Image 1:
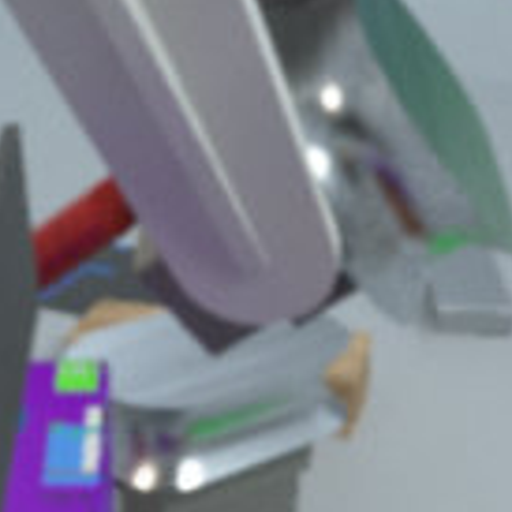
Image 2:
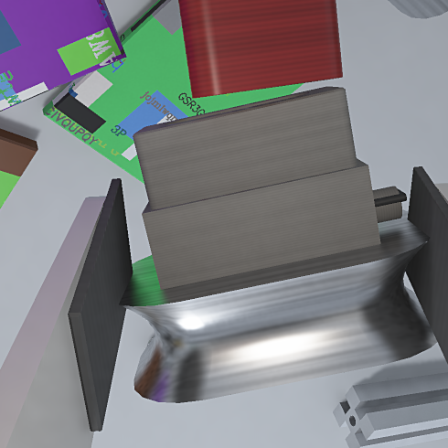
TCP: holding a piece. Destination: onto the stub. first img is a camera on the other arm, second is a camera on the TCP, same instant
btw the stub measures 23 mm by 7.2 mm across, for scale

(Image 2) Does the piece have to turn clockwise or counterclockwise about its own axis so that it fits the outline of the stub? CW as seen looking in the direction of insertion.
Clockwise
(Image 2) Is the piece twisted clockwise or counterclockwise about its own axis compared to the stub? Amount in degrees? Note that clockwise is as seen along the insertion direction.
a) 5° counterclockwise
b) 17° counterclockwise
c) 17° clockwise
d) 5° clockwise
b
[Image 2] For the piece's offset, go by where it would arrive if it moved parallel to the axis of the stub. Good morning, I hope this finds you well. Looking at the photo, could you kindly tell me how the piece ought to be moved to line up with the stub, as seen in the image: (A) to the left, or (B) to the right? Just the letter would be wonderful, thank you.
B
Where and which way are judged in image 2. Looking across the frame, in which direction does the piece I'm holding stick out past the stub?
To the left.
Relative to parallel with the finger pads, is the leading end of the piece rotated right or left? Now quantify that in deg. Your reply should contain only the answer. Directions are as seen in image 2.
10° left
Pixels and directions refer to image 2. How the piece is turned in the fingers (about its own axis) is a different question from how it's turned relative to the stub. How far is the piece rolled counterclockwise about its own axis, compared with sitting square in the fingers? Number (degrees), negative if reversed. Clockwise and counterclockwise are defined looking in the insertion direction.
0
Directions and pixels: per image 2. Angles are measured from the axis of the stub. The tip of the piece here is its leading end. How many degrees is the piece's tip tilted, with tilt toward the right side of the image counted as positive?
-4°
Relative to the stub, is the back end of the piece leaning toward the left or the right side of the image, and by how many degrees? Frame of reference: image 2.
Toward the right side, 4 degrees
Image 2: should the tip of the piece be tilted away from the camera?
yes
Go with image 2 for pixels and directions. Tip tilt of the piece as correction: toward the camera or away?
As correction, the tip should be tilted 2° away from the camera.
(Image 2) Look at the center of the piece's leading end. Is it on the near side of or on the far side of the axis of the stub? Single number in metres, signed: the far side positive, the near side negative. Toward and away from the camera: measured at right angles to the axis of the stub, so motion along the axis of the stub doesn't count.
0.009
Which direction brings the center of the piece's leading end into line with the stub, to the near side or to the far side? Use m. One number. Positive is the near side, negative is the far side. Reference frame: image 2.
0.009
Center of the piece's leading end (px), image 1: [181, 249]
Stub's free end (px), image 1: [129, 194]
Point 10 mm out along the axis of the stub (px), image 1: [185, 155]
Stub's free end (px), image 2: [268, 87]
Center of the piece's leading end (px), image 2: [236, 108]
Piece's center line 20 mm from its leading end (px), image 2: [261, 228]
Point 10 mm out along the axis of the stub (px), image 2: [277, 156]
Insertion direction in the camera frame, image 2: [-0.14, -0.96, -0.23]
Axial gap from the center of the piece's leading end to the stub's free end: 0.002 m
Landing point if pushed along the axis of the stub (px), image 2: [234, 93]
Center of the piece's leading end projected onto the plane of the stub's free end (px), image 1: [167, 258]
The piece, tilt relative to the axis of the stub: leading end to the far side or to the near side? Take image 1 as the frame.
Near side
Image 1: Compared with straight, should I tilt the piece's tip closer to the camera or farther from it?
Farther from the camera.
